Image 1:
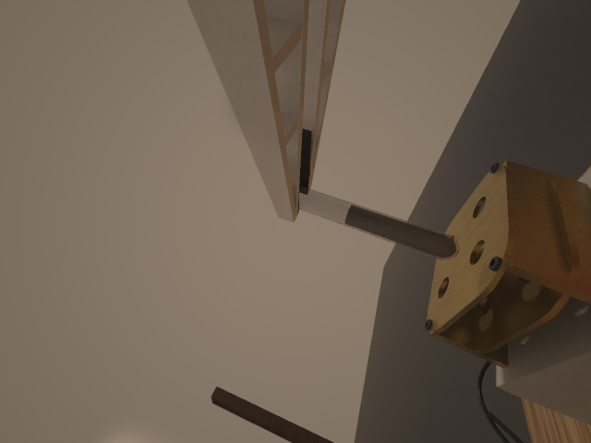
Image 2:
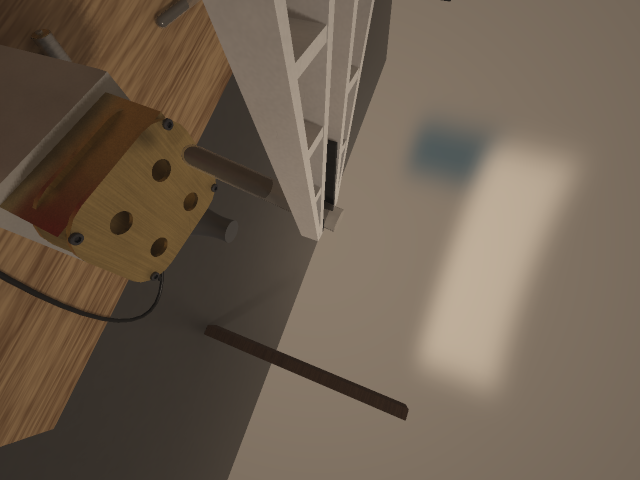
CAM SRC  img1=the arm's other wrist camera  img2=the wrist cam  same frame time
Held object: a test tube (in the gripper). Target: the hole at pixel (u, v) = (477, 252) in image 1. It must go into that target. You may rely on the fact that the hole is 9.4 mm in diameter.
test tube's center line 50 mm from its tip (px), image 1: x=314, y=202
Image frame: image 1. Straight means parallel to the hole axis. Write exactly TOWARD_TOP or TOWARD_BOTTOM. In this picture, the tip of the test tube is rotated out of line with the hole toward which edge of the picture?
TOWARD_TOP
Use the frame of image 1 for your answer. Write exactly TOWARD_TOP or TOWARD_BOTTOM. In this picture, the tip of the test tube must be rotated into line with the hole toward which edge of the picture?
TOWARD_BOTTOM
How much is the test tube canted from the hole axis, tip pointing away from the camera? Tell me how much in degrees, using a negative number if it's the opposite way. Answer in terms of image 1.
-4
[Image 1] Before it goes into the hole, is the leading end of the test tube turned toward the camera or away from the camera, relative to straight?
toward
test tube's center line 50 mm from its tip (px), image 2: x=300, y=203
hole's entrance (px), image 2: x=161, y=170
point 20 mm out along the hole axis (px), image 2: x=202, y=187
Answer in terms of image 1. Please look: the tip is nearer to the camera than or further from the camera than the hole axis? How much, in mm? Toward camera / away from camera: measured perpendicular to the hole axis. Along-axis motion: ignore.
nearer, 9.9 mm
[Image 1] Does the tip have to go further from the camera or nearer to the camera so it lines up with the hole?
further
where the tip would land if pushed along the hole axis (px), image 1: x=485, y=262
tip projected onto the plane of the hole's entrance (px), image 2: x=167, y=145
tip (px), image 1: x=458, y=252
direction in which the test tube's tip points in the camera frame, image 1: [0.89, 0.34, -0.30]
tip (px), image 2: x=184, y=151
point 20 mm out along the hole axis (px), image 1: x=418, y=230
